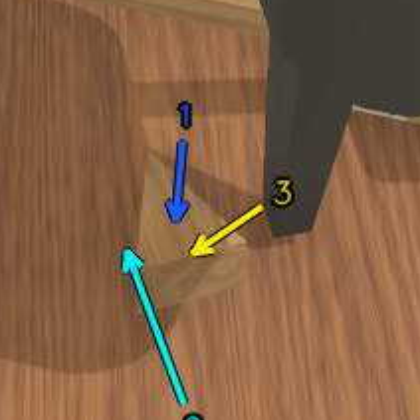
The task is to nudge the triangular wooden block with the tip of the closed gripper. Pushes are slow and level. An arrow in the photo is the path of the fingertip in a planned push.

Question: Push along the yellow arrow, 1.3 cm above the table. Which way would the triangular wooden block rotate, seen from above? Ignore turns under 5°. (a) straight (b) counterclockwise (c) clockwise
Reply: c
